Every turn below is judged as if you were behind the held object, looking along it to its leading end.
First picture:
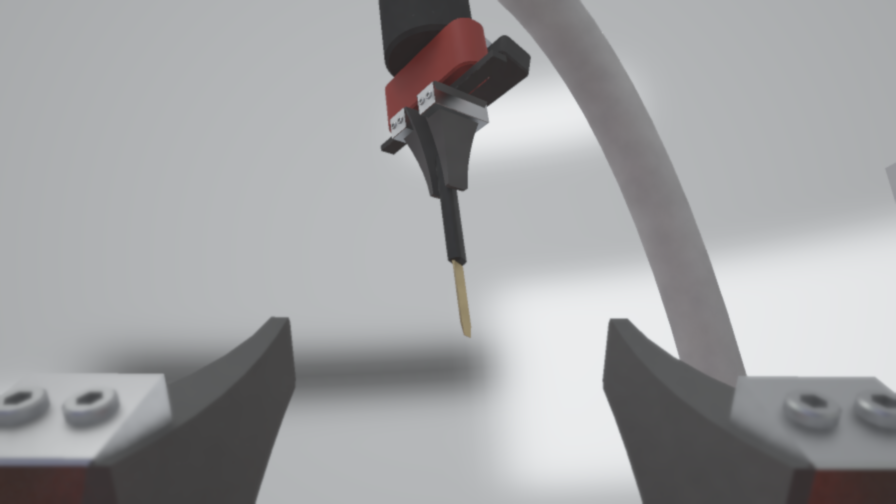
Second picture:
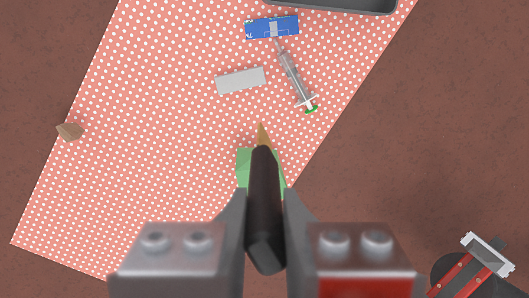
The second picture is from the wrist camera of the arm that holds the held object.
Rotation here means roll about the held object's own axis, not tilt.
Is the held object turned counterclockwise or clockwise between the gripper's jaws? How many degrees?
counterclockwise, 28°
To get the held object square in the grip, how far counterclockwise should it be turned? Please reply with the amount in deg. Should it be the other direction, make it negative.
-28
